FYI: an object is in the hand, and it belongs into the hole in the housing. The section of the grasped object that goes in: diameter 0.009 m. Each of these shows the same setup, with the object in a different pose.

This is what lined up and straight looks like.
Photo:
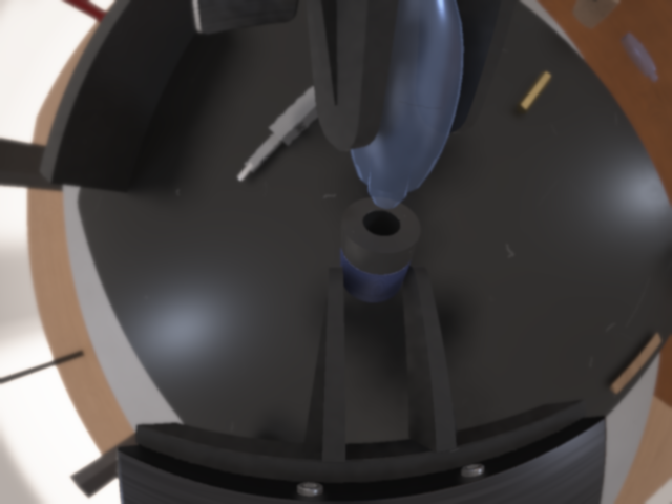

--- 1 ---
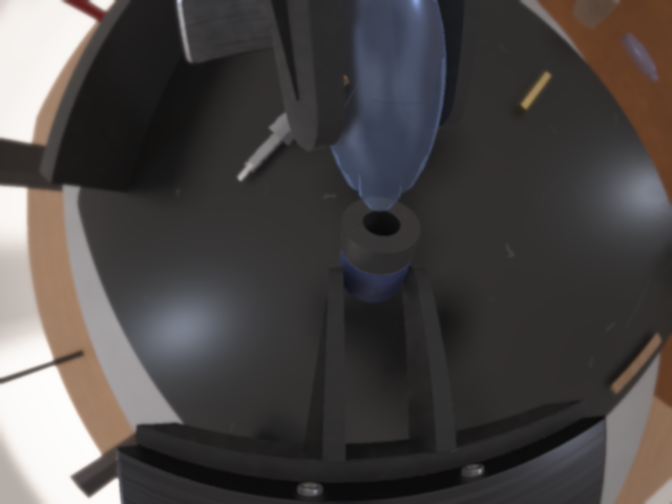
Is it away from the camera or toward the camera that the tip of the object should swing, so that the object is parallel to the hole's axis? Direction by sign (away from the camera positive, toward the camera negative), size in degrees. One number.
-3

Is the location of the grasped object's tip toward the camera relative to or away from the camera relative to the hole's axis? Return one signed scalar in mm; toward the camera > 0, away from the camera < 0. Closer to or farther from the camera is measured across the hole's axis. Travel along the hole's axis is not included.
+3

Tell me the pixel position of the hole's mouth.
[381, 222]

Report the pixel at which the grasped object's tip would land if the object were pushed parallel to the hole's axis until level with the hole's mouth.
[375, 230]

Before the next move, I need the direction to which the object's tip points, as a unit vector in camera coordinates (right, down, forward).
[0.10, 0.61, 0.79]

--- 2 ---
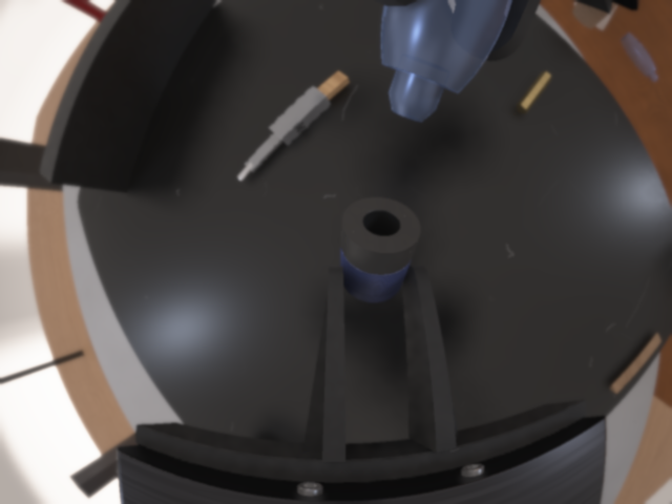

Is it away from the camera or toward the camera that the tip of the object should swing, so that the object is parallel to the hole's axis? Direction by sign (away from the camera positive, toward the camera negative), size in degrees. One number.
+12

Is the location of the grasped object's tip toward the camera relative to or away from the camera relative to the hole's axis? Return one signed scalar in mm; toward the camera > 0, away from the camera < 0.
+2

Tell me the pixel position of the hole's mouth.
[381, 222]

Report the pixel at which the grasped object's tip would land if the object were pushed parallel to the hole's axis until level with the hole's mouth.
[386, 227]

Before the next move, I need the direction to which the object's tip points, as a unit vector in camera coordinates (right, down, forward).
[-0.24, 0.72, 0.65]

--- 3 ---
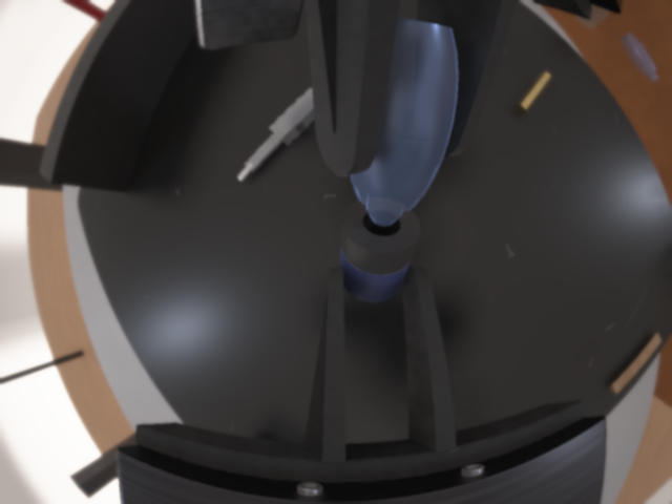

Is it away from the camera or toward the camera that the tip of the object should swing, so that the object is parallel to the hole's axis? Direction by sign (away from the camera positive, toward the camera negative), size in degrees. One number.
0

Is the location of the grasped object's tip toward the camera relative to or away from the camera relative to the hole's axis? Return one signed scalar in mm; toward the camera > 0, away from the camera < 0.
0

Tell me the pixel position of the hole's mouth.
[381, 222]

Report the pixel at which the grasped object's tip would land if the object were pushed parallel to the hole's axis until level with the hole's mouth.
[382, 222]

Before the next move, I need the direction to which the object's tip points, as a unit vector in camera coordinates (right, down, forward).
[0.00, 0.64, 0.77]
